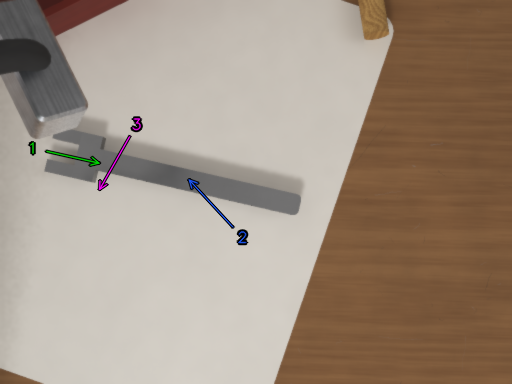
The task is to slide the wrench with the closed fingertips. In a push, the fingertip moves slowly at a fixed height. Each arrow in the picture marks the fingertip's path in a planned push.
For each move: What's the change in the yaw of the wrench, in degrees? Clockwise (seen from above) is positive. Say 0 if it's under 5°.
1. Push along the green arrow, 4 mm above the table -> 0
